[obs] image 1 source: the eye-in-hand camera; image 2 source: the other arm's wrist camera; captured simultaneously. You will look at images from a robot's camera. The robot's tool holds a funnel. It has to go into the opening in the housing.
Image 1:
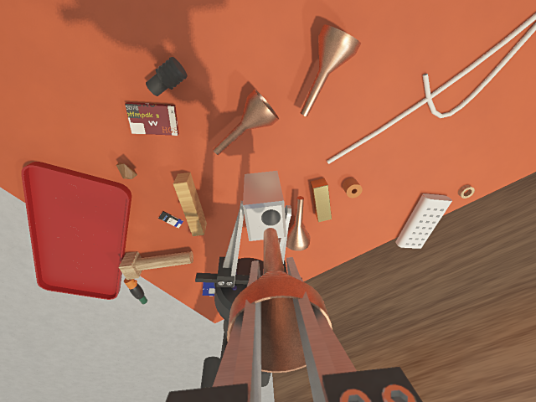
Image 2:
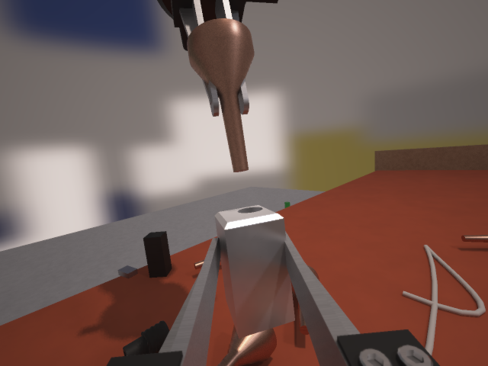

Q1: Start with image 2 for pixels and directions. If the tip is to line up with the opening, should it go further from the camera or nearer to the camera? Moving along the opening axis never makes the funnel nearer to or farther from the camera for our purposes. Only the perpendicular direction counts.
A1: nearer

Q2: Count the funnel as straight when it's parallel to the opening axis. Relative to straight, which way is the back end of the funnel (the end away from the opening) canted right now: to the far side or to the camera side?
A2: Far side

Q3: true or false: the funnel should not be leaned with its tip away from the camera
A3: false

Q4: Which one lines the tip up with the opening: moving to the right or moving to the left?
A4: right

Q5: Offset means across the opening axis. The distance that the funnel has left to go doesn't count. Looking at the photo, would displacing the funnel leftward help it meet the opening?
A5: No

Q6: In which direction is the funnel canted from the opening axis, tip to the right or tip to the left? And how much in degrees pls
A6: 2.6° right

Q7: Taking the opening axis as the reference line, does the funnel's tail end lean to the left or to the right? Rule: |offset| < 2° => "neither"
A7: left

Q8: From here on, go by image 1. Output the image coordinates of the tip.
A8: (270, 233)

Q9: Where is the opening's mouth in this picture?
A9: (270, 217)

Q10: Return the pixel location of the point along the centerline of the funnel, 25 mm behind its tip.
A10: (272, 254)

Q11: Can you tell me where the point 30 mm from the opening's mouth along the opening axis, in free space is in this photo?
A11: (274, 242)

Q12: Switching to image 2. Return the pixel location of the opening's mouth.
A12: (250, 209)

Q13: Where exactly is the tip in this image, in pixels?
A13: (241, 170)

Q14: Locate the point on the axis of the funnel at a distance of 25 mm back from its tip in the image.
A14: (234, 130)

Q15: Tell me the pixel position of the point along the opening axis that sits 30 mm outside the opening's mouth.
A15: (244, 160)

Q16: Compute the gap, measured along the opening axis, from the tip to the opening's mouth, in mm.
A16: 23.9

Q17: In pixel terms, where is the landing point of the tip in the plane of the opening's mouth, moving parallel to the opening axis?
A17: (245, 209)

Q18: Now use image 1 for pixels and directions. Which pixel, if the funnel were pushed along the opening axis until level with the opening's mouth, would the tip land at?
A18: (268, 214)
